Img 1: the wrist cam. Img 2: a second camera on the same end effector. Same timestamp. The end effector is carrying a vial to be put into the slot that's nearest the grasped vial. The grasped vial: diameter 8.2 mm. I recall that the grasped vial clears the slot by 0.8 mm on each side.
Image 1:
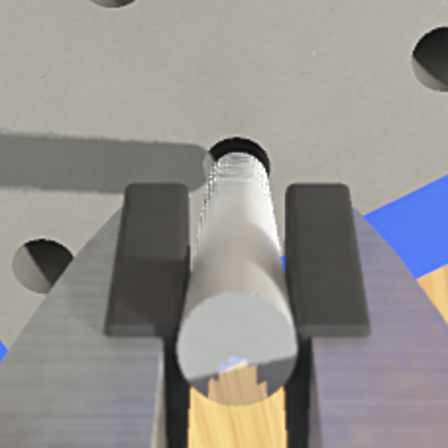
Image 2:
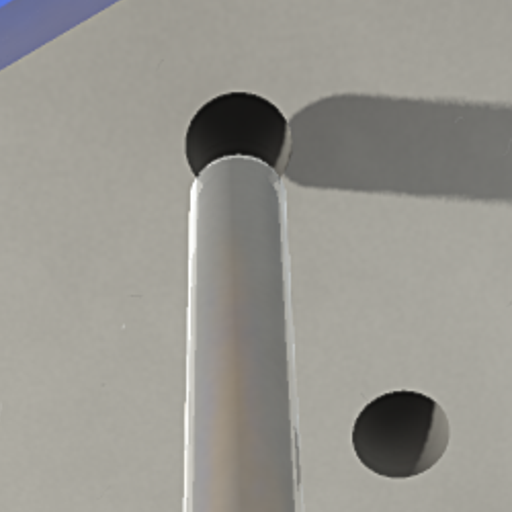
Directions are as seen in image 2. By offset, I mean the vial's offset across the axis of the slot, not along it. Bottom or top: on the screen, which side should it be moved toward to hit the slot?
top
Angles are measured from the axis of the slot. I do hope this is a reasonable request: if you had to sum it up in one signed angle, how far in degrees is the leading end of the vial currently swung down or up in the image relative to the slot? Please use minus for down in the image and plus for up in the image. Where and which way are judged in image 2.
+20°
